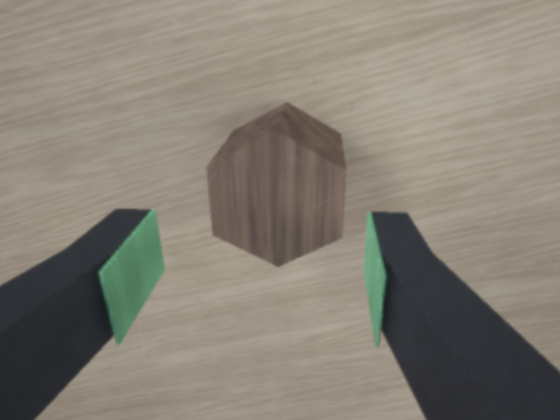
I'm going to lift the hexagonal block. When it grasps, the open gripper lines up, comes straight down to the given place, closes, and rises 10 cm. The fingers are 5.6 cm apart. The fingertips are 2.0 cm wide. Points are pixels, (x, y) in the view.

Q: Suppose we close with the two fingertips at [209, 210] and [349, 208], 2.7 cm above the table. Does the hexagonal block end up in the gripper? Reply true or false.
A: true
